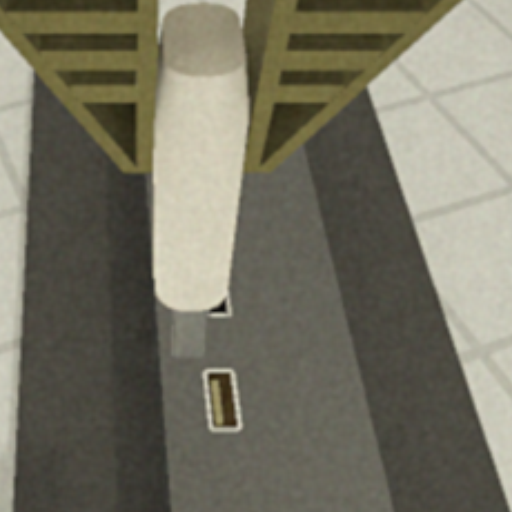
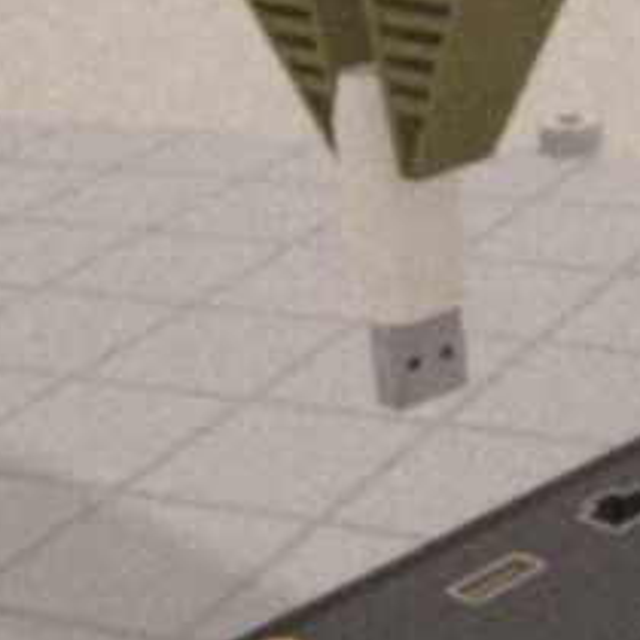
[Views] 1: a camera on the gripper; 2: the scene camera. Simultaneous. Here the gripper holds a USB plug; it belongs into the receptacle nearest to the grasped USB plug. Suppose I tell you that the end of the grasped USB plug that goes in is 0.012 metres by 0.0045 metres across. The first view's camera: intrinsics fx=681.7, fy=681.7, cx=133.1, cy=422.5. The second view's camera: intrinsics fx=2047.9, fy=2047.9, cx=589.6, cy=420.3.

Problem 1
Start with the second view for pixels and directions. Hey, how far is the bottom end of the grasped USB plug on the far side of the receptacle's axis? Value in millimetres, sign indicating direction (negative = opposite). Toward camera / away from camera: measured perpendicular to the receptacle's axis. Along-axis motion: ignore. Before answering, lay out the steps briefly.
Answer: The second view: leading end at (423, 395), receptacle at (496, 578)
The first view: leading end at (186, 326), receptacle at (222, 399)
Let g be the gap along the axis, d the offset away from the second view's camera, and s the offset to the right in the second view
s ≈ -7.1 mm
In the second view it looks 24.6 mm out along the axis: 0.88 g + 0.47 d + 0.01 s = 24.6
In the first view it looks -7.5 mm across the axis (right is positive): -0.91 d + 0.4 s = -7.5
Solving: g = 25.3 mm, d = 5.1 mm
Answer: 5.1
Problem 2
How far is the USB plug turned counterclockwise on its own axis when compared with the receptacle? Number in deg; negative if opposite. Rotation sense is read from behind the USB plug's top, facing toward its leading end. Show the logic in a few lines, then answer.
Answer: Across its leading end, its midline runs from (387, 409) to (458, 382)
Matched to the receptacle, that would run from (388, 409) to (457, 382)
So it's rolled about 2° clockwise
Answer: -2
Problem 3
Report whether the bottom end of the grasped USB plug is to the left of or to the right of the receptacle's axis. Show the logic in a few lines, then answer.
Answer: Leading end at (423, 395), receptacle at (496, 578)
Gap along the axis ≈ 25.2 mm
Pushed straight in, it lands at (442, 566)
Its miss has a component of 52.6 px left
Scale that way ≈ 7.46 px/mm
Offset = 52.6 / 7.46 = 7.1 mm
Answer: left
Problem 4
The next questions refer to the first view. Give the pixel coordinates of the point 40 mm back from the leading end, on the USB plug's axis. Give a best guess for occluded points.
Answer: (200, 71)
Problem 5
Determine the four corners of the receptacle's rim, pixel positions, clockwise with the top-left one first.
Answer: (206, 372), (231, 371), (238, 428), (212, 429)
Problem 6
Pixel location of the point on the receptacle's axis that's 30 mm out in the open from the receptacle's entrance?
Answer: (245, 292)
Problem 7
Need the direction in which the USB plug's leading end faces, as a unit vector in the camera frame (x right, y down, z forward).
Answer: [0.03, 0.52, 0.85]
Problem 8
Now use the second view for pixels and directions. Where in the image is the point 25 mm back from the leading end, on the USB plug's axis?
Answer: (404, 210)
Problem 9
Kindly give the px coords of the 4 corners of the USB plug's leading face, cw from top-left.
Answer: (376, 405), (447, 379), (469, 386), (398, 412)
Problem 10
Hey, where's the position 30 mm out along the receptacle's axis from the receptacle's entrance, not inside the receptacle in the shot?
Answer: (476, 370)
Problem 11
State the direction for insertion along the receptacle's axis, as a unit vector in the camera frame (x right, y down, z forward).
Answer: [0.07, 0.91, 0.40]
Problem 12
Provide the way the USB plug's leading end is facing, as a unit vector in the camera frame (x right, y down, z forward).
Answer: [0.07, 0.93, 0.36]
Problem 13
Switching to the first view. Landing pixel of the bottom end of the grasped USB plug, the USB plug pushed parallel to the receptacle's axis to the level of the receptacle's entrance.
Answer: (177, 411)
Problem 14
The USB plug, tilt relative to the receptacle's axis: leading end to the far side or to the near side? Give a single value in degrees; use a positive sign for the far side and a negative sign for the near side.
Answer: -1
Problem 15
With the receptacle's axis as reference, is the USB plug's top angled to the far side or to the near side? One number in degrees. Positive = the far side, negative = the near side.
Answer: 1
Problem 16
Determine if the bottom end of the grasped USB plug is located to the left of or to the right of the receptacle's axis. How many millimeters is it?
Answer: left, 7.7 mm
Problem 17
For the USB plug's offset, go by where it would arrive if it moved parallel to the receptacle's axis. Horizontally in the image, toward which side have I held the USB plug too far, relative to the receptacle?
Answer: The left.
